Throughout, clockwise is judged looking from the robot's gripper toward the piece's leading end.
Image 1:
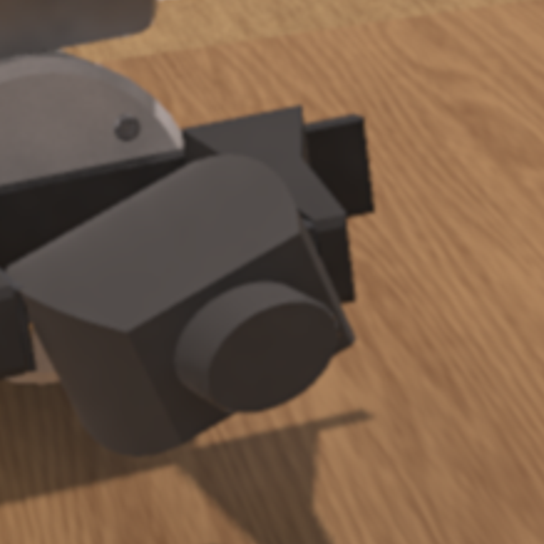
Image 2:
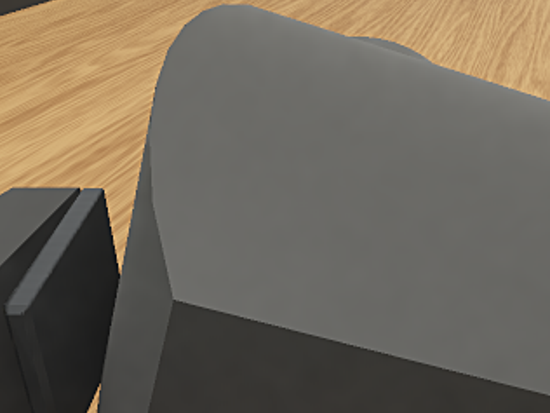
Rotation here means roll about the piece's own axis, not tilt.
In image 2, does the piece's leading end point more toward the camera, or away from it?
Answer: away
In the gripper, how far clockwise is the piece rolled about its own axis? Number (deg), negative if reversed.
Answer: +18
